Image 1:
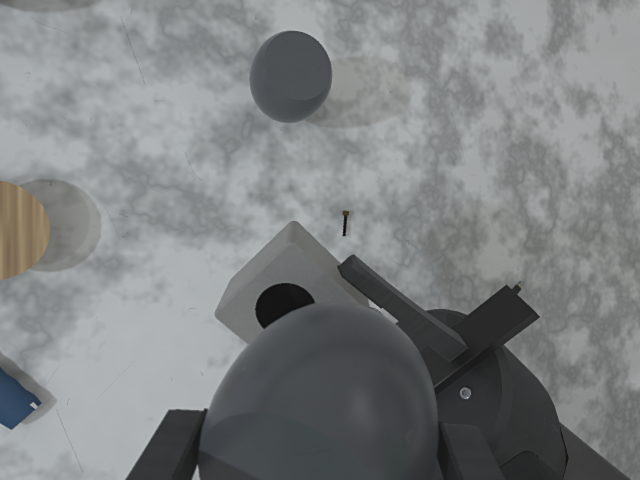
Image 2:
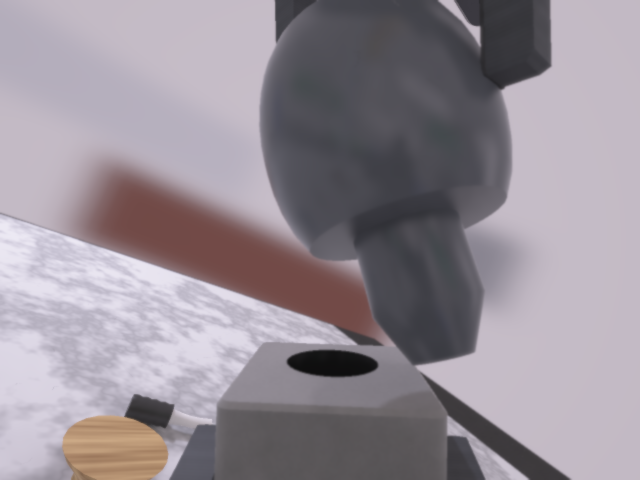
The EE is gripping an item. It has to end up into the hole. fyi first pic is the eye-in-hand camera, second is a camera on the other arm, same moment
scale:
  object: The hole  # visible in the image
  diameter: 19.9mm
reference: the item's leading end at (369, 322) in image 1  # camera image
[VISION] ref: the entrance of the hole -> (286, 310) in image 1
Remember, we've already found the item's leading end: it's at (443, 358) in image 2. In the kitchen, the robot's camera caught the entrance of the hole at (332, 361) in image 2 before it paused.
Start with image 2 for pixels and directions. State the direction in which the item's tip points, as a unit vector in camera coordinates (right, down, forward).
[0.22, 0.94, -0.28]

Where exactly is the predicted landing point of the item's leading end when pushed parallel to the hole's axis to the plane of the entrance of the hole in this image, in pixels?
(442, 399)

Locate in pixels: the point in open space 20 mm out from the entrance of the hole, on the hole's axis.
(334, 269)

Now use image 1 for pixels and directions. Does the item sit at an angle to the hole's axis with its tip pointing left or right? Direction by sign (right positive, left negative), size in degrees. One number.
21

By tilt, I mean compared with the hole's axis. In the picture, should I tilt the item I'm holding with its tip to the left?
Yes

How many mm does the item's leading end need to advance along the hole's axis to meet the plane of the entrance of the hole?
7 mm

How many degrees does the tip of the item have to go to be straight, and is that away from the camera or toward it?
2°, toward the camera

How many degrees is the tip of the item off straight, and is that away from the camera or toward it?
2°, away from the camera

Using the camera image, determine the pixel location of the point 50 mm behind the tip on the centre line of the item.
(312, 448)

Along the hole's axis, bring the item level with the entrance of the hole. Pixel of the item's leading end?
(366, 311)

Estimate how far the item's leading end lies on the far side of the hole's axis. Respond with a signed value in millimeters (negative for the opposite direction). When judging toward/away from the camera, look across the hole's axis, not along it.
2

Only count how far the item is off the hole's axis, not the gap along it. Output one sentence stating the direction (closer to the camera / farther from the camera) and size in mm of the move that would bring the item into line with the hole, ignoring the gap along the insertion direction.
Move it 2 mm closer to the camera.

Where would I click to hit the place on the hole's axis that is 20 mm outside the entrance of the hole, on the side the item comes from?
(281, 346)

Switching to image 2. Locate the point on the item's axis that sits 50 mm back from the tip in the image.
(367, 106)

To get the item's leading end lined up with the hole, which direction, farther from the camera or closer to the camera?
farther

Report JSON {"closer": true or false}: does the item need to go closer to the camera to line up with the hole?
{"closer": false}

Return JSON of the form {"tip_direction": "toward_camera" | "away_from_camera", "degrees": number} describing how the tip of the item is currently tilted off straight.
{"tip_direction": "toward_camera", "degrees": 13}
